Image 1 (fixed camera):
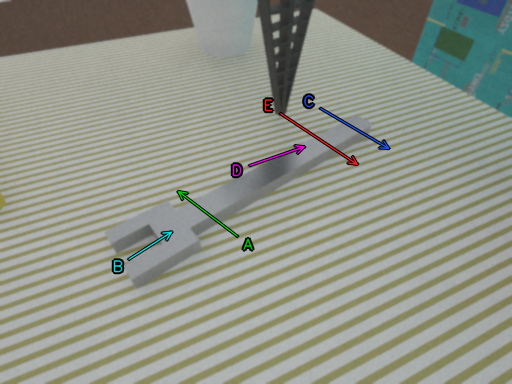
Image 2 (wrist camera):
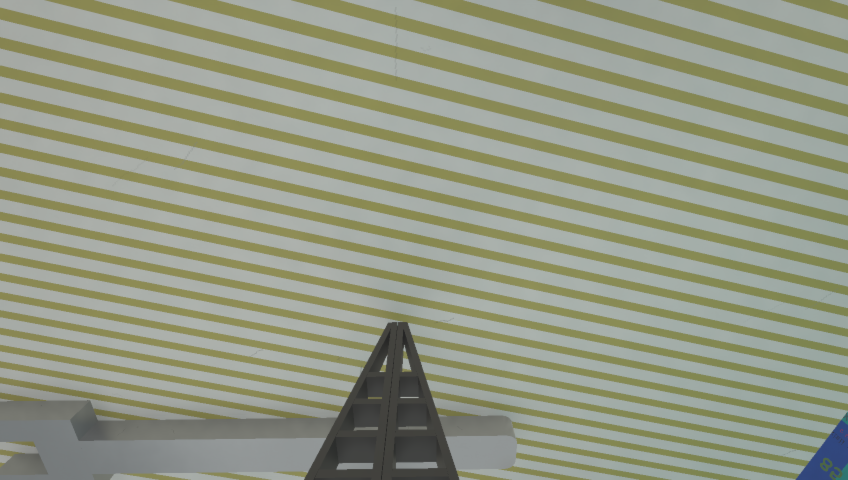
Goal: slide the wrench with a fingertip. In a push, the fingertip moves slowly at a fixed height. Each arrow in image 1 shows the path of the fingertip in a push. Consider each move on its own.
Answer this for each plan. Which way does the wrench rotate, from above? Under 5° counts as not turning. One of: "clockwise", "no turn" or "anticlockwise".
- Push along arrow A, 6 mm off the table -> clockwise
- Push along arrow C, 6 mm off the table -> clockwise
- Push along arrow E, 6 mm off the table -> clockwise
